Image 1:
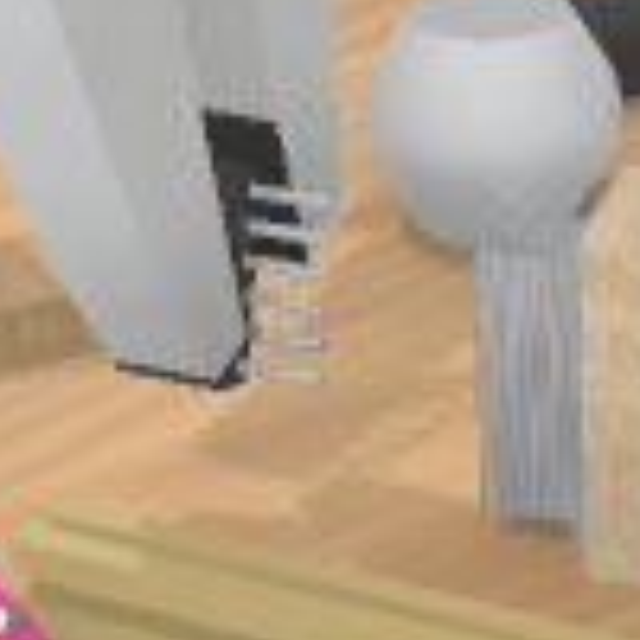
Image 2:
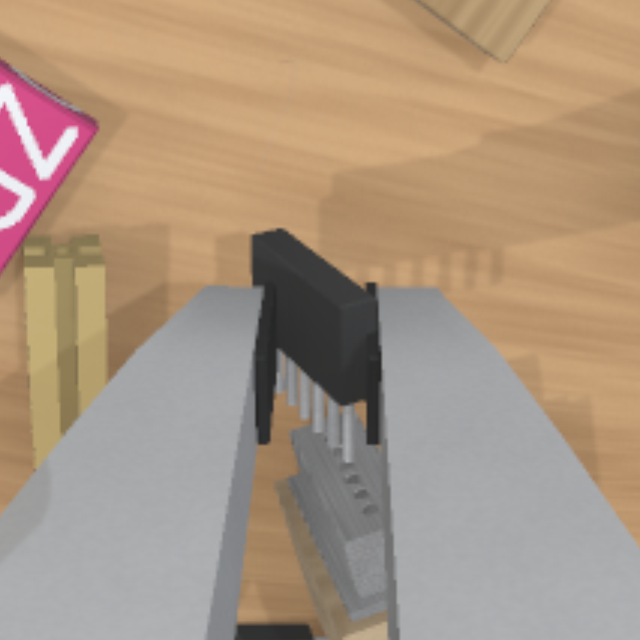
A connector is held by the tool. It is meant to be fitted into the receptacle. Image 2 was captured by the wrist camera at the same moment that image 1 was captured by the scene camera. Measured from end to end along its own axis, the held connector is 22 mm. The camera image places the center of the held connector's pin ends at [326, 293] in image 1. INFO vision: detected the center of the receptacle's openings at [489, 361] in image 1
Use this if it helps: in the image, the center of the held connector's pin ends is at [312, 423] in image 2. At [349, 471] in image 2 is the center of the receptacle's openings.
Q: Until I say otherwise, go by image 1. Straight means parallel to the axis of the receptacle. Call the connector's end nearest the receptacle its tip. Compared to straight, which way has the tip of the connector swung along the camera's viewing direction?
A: Toward the camera
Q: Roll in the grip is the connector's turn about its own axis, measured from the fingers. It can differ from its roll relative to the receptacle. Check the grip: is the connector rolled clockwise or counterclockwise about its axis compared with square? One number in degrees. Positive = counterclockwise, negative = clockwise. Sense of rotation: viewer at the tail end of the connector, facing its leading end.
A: 30
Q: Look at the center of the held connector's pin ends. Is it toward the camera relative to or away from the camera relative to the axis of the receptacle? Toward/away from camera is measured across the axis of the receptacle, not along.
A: toward
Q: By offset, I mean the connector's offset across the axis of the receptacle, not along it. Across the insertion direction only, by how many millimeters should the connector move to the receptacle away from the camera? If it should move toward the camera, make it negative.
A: +6.8 mm
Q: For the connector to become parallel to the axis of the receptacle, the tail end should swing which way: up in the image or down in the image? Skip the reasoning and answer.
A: down
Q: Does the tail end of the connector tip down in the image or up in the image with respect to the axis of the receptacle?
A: up
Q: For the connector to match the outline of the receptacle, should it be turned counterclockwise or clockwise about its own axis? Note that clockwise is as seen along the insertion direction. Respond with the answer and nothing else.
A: clockwise
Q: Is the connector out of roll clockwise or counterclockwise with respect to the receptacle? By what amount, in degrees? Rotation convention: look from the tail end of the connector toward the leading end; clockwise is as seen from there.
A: counterclockwise, 13°
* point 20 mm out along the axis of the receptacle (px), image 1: [291, 343]
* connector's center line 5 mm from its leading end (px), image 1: [280, 285]
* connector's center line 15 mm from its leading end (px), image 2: [310, 315]
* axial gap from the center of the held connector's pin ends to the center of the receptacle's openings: 15.1 mm
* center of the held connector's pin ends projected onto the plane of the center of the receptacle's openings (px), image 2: [337, 513]
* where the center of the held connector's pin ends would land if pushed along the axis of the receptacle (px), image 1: [477, 307]
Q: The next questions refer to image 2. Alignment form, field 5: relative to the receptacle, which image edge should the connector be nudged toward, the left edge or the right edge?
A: Right edge
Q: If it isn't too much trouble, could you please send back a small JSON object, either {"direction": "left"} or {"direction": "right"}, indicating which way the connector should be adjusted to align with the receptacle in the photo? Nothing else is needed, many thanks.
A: {"direction": "right"}
